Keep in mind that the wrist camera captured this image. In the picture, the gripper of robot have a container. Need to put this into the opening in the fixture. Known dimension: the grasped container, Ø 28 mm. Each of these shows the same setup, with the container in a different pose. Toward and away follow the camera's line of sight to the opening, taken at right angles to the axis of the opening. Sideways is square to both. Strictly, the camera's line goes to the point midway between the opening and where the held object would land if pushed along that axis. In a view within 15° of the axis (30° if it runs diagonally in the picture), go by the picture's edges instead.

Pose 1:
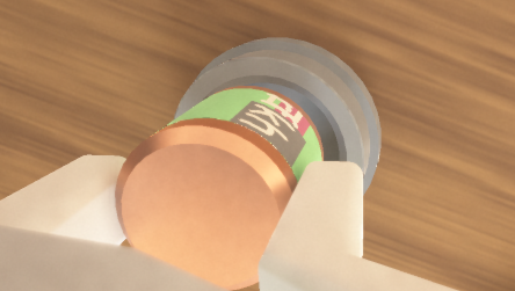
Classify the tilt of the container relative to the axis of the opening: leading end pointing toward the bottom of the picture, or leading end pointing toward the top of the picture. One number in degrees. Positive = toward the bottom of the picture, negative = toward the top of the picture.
0
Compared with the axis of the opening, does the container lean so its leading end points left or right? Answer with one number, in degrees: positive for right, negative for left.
-3
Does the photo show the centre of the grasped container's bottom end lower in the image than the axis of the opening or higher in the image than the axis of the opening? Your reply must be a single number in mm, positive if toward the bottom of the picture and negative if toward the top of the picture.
-3.1
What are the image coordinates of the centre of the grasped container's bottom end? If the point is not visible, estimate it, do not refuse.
(256, 151)
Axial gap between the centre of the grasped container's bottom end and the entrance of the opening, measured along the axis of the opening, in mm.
5.7 mm

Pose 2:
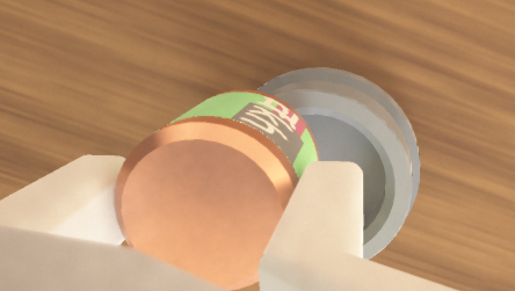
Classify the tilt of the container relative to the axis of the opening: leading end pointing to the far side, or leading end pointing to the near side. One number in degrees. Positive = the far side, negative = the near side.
2
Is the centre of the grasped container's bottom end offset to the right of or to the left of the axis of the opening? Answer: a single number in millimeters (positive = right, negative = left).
-14.4
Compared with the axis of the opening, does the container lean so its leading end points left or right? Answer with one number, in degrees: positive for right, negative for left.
-1
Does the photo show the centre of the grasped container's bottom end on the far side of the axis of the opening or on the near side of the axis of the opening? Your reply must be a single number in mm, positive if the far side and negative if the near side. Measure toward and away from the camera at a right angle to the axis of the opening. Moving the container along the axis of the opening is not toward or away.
-0.9
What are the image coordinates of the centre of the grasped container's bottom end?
(250, 156)
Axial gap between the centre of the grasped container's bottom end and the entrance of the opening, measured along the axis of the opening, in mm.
4.1 mm

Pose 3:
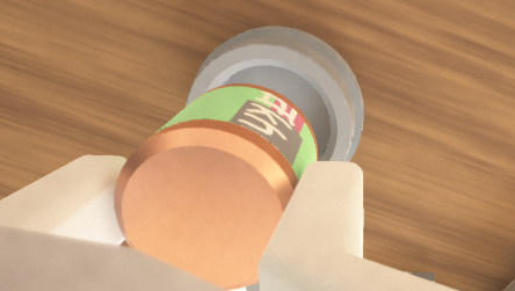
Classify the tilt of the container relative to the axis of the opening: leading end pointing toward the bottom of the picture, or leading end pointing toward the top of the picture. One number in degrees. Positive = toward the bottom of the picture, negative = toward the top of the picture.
0
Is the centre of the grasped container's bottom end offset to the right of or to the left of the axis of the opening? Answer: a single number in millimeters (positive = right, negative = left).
3.1
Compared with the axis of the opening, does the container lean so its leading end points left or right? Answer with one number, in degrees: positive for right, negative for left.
-2
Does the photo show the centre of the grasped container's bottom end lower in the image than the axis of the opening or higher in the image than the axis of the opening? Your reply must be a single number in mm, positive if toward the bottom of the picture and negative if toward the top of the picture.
-4.7
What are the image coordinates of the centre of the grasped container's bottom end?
(249, 148)
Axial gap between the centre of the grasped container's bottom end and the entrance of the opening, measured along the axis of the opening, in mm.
27.4 mm

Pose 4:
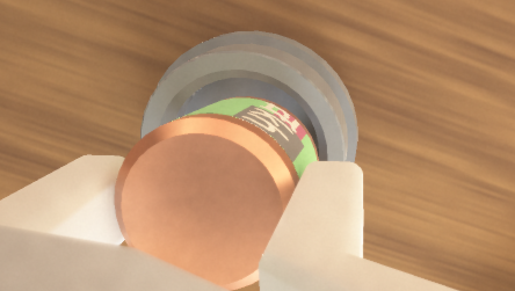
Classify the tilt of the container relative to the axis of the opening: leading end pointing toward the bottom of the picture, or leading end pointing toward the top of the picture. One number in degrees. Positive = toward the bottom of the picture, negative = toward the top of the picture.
7
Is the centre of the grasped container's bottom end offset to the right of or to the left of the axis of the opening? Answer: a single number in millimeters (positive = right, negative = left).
2.3
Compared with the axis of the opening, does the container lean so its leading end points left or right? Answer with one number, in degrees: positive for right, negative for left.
0
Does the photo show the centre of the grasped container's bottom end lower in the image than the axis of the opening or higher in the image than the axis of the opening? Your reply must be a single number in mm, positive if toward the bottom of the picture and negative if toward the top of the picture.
1.3
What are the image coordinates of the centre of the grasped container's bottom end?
(251, 163)
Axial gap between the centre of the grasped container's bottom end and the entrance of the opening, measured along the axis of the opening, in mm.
2.8 mm

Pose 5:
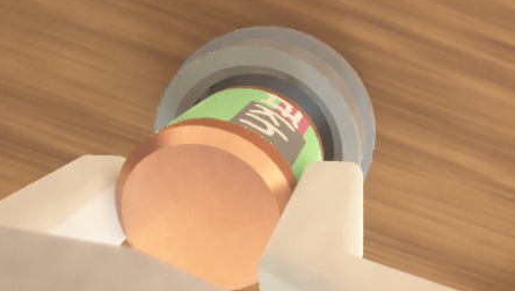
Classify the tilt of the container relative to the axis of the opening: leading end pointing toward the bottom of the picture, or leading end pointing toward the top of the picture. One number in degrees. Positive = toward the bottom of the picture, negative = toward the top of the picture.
0
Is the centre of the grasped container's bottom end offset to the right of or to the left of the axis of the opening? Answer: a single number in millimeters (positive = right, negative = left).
0.0
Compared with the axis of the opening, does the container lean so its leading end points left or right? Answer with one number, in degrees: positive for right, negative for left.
0
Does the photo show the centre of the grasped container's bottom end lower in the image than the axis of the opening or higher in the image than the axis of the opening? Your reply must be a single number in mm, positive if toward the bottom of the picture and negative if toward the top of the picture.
0.0
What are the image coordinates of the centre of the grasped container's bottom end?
(256, 151)
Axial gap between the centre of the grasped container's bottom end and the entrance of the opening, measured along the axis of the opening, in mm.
0.2 mm

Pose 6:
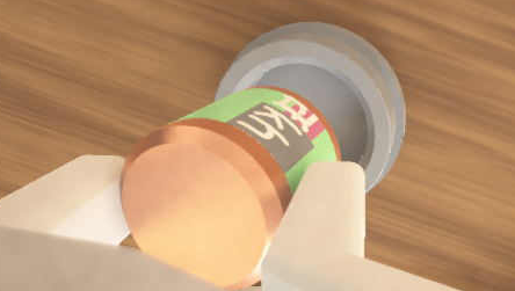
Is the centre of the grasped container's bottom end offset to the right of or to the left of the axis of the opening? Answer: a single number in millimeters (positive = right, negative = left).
0.1
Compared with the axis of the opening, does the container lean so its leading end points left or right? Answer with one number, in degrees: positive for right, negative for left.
7
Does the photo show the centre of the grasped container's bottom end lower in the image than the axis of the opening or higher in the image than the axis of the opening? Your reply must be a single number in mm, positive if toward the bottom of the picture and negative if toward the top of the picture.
-1.0
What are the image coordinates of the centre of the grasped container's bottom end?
(277, 151)
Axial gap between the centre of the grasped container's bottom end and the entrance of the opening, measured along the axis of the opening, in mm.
16.3 mm

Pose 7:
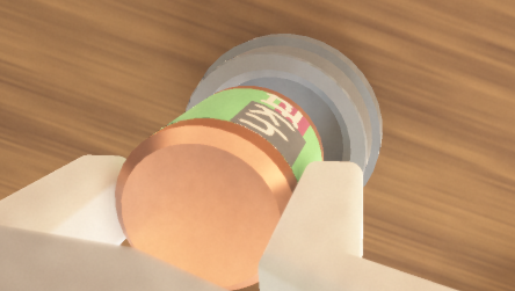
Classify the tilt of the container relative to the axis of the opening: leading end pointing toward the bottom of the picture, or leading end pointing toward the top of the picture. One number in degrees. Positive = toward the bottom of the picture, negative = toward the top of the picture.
0
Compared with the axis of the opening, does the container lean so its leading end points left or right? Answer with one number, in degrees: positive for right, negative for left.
-2
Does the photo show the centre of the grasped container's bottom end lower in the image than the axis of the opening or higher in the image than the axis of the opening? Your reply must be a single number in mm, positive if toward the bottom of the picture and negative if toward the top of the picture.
-3.2
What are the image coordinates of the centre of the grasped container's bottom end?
(256, 151)
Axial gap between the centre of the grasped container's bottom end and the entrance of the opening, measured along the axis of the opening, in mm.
12.0 mm

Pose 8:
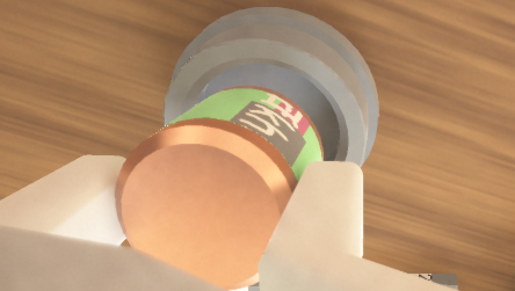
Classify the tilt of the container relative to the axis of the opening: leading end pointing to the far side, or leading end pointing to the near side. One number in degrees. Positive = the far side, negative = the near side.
10
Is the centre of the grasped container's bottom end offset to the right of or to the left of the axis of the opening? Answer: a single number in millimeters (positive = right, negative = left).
-0.4
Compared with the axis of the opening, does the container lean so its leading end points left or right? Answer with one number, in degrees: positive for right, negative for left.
6
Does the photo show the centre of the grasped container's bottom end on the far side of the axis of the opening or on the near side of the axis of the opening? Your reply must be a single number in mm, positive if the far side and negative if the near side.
0.9
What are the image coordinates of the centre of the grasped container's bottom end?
(256, 151)
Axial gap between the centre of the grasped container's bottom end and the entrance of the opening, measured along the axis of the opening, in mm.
4.8 mm
